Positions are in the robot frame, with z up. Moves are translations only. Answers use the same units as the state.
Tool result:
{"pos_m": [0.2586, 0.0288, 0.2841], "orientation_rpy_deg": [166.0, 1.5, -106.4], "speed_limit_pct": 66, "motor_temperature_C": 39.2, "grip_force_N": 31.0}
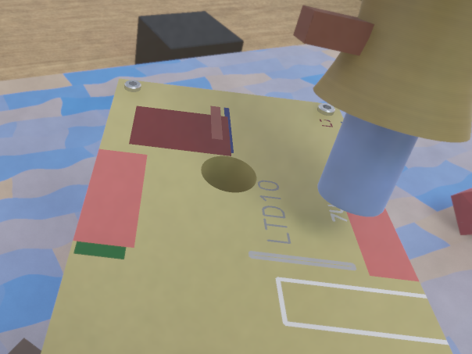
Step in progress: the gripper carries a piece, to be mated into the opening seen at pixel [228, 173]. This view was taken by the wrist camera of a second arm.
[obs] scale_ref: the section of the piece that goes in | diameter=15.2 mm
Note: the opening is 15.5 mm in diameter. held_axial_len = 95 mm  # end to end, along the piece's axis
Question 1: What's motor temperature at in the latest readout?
39.2 C
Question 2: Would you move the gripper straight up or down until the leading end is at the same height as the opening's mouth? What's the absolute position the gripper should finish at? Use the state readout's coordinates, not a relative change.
[0.2586, 0.0288, 0.2733]
